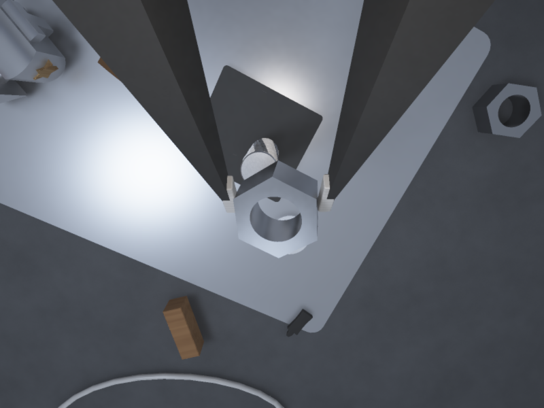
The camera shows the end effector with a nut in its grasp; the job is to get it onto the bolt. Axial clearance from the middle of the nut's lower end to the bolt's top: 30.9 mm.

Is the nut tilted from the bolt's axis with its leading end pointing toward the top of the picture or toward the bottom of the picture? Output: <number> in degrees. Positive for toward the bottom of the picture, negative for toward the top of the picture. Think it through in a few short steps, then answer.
Leading end at (280, 199)
20 mm back along its center line: (275, 219)
If it were straight, that would be at (281, 211)
The difference has a component of 8.7 px toward the bottom of the picture
At about 2.03 px/mm, that's 8.7 / 2.03 = 4.3 mm
Its rear end leans asin(4.3 / 20) = 12° that way, so its leading end points toward the top of the picture
=> -12
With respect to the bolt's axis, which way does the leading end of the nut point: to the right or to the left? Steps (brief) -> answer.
Leading end at (280, 199)
20 mm back along its center line: (275, 219)
If it were straight, that would be at (281, 211)
The difference has a component of 5.6 px to the left
At about 2.14 px/mm, that's 5.6 / 2.14 = 2.6 mm
Its rear end leans asin(2.6 / 20) = 7° that way, so its leading end points to the right
=> right
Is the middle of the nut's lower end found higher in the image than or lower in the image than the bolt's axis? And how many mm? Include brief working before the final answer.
Leading end at (280, 199), bolt at (259, 170)
Gap along the axis ≈ 30.9 mm
Pushed straight on, it lands at (280, 186)
Its miss has a component of 16.2 px toward the bottom of the picture
Scale that way ≈ 1.62 px/mm
Offset = 16.2 / 1.62 = 10.0 mm
=> lower, 10.0 mm
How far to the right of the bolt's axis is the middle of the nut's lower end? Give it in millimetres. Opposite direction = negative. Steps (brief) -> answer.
Leading end at (280, 199), bolt at (259, 170)
Gap along the axis ≈ 30.9 mm
Pushed straight on, it lands at (280, 186)
Its miss has a component of 20.9 px to the right
Scale that way ≈ 1.65 px/mm
Offset = 20.9 / 1.65 = 12.7 mm
=> +12.7
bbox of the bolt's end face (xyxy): [241, 152, 277, 187]
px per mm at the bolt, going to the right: 1.7
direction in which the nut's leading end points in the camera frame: [0.14, -0.47, 0.87]
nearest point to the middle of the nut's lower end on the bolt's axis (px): (256, 181)
